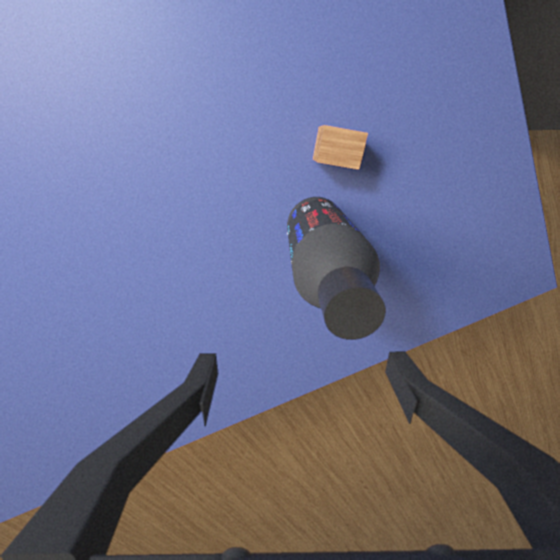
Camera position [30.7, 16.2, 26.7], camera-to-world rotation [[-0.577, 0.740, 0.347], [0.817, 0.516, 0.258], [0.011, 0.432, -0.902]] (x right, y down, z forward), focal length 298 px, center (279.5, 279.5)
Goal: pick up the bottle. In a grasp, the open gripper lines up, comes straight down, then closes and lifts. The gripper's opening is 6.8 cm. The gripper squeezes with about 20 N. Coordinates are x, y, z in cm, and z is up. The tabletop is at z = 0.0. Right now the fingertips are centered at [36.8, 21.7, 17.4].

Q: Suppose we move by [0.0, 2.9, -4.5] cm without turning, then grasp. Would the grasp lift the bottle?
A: No

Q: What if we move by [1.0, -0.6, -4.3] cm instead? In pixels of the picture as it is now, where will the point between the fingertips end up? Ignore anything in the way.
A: [276, 315]

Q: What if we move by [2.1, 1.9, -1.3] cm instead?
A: [305, 388]

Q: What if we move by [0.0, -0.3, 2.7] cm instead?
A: [301, 415]

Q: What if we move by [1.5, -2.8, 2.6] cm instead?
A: [211, 411]

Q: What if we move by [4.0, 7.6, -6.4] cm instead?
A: [346, 384]

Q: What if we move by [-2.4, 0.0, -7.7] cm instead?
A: [316, 250]

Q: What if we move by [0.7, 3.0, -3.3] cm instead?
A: [334, 353]

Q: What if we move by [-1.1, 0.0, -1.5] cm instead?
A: [315, 322]
